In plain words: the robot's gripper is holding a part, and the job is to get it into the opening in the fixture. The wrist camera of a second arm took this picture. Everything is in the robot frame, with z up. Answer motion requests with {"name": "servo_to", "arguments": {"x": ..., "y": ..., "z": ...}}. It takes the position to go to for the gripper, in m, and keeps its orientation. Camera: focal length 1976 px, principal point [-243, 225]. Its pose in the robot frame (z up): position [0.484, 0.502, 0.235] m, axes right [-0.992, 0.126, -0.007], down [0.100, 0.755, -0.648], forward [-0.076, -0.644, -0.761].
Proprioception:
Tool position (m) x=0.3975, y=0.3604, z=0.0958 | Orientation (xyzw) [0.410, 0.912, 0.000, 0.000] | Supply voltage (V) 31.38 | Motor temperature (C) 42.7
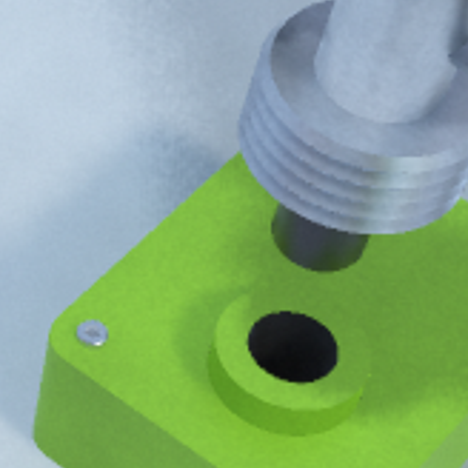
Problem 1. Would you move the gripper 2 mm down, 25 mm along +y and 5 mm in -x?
{"name": "servo_to", "arguments": {"x": 0.3925, "y": 0.3854, "z": 0.0938}}
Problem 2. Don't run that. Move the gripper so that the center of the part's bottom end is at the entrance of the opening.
{"name": "servo_to", "arguments": {"x": 0.3942, "y": 0.3574, "z": 0.0696}}
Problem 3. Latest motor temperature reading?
42.7 C
